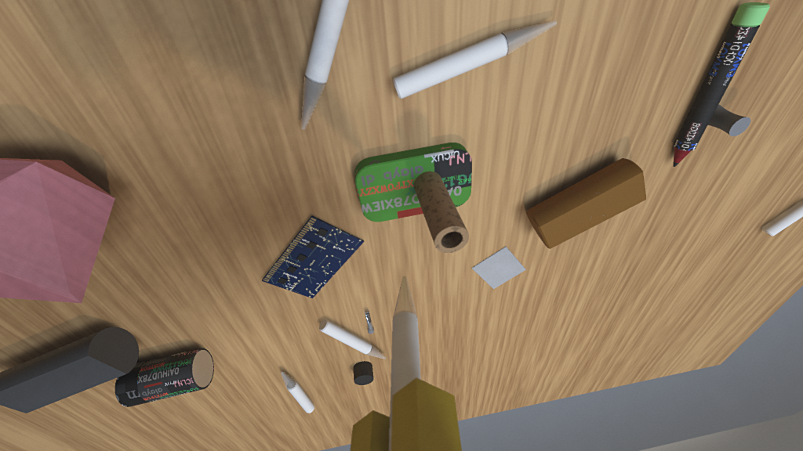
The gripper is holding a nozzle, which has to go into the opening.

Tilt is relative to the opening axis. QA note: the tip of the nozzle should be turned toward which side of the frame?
Left

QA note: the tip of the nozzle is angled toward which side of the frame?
Right

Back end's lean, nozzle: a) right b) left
b

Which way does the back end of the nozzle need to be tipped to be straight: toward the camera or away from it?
The back end needs to be tipped away from the camera.

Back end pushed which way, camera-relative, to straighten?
Away from the camera.

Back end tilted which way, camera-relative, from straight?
Toward the camera.

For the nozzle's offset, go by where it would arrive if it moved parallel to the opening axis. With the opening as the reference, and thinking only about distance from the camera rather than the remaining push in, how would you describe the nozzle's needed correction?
Closer to the camera

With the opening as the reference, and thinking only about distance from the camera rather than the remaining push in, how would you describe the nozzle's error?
Further from the camera than the target

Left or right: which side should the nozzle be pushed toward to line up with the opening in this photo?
right

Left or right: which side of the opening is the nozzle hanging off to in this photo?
left

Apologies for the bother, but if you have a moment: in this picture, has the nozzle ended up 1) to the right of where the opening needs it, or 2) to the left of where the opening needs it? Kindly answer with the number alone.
2
